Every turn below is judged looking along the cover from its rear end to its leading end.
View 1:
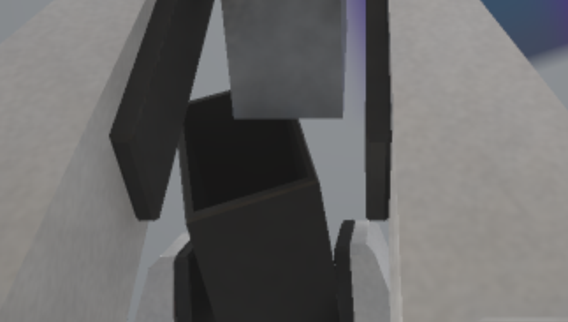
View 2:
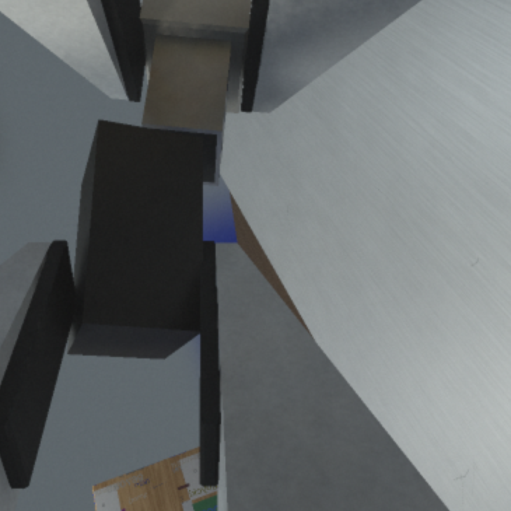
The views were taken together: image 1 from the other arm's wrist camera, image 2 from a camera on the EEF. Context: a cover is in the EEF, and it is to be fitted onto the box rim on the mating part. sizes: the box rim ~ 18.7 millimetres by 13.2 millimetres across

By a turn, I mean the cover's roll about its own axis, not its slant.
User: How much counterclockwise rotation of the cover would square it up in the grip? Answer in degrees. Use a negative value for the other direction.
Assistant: 17.2
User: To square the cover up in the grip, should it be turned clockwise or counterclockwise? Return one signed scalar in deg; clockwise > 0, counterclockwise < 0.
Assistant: -17.2
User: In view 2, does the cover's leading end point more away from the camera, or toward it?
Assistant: Away
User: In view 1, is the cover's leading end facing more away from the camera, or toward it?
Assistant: Toward
